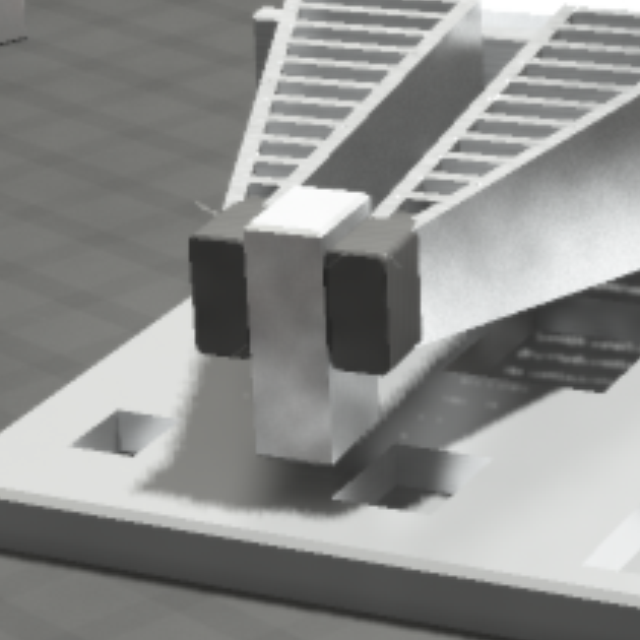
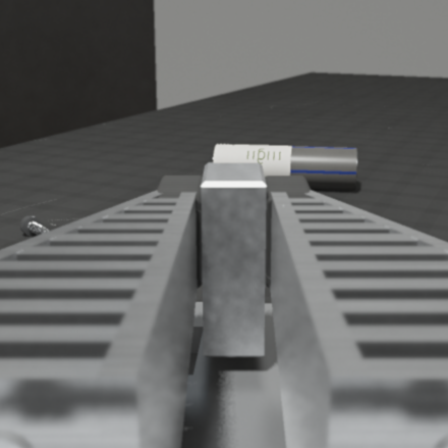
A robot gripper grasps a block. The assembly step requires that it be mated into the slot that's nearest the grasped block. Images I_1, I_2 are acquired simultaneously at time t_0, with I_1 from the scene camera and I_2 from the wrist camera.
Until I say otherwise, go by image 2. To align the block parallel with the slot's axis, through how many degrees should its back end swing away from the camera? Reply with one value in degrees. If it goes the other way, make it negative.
0.0

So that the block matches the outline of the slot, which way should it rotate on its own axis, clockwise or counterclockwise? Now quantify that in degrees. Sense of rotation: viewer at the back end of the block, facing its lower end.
Clockwise, 3.2°

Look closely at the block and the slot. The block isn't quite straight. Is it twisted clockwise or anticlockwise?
anticlockwise

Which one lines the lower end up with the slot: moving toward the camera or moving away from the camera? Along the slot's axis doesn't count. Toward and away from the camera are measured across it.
Away

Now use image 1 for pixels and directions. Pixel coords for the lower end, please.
(319, 441)

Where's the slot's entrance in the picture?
(412, 478)

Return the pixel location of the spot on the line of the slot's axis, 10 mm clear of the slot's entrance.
(410, 420)

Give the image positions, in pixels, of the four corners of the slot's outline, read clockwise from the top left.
(330, 498), (394, 443), (492, 458), (430, 515)

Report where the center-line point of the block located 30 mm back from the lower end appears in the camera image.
(309, 264)

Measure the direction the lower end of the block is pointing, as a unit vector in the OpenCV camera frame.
[0.04, 0.89, 0.45]

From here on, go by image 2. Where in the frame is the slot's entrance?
(161, 348)

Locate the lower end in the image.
(233, 338)

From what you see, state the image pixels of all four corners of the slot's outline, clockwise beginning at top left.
(134, 325), (203, 326), (193, 375), (113, 372)

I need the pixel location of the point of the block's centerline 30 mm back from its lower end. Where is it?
(233, 213)

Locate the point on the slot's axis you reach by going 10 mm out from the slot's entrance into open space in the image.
(160, 308)

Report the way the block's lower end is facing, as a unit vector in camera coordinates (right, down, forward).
[0.00, 0.96, 0.26]

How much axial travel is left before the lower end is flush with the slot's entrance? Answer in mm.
3.5 mm

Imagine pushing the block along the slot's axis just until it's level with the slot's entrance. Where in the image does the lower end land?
(233, 352)

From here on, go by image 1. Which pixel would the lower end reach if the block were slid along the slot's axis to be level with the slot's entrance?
(320, 461)
